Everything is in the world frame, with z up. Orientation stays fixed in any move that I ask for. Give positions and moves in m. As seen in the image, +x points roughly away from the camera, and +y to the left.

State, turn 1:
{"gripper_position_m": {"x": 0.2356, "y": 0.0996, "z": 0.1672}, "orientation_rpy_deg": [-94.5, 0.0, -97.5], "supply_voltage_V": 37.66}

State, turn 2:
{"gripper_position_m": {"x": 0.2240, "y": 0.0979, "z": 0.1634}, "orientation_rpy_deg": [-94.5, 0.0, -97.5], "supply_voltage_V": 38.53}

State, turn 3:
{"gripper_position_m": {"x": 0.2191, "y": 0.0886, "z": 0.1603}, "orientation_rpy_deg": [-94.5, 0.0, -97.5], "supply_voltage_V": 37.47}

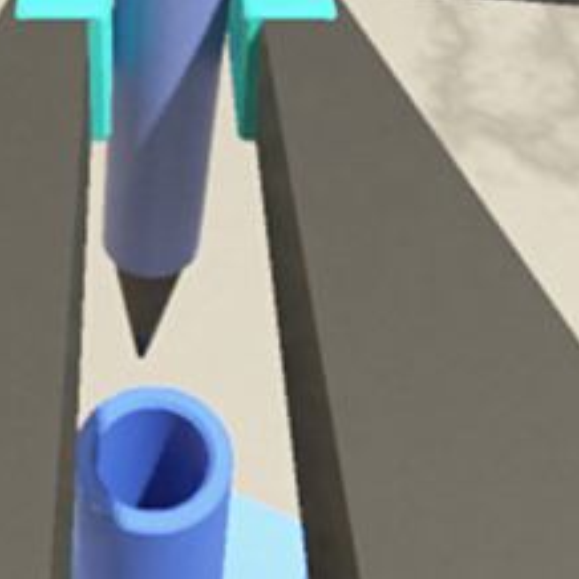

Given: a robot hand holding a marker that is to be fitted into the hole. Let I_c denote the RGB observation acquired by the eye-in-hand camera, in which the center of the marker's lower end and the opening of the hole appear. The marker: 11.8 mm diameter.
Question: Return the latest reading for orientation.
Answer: [-94.5, 0.0, -97.5]
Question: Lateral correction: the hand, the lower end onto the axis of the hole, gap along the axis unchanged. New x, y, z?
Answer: {"x": 0.2107, "y": 0.0881, "z": 0.1603}
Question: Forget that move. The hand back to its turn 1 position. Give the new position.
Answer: {"x": 0.2356, "y": 0.0996, "z": 0.1672}
